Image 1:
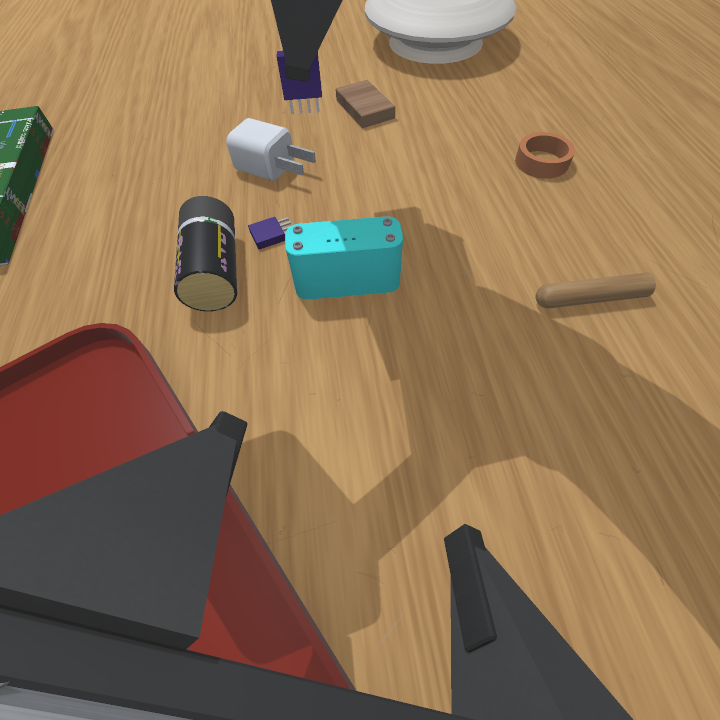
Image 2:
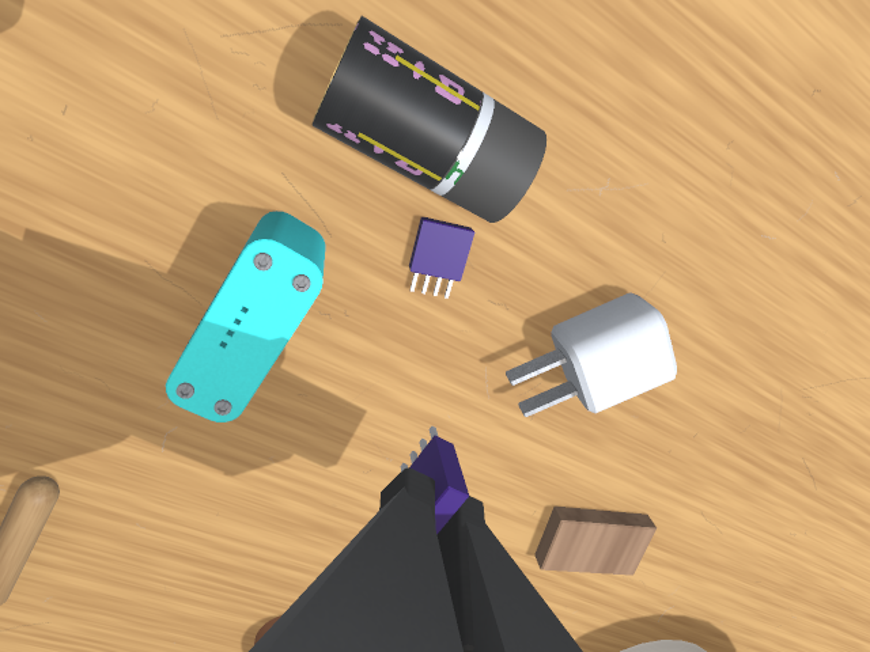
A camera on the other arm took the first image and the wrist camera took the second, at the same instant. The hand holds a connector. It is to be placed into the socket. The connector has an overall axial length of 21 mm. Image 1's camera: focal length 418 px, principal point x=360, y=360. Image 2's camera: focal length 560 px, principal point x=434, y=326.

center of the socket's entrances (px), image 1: x=341, y=239
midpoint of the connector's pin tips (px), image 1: x=305, y=112
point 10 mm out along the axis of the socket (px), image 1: x=339, y=220
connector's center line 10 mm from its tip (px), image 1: x=301, y=86
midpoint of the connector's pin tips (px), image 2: x=418, y=447
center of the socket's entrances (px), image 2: x=233, y=327
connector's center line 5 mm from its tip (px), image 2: x=421, y=462
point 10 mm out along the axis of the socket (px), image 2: x=225, y=346
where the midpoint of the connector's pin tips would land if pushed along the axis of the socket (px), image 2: x=402, y=373
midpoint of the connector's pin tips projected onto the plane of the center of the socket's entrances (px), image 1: x=314, y=180

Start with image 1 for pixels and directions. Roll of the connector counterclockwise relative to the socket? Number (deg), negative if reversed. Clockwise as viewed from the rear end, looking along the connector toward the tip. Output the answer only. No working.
0.0

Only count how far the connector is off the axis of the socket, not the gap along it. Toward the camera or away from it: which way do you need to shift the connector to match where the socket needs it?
Toward

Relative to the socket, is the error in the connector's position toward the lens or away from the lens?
Away from the lens

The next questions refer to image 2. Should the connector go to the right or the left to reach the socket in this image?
The left

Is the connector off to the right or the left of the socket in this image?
The right

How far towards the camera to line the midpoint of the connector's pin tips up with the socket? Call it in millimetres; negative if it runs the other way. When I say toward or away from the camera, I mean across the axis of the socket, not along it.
10.1
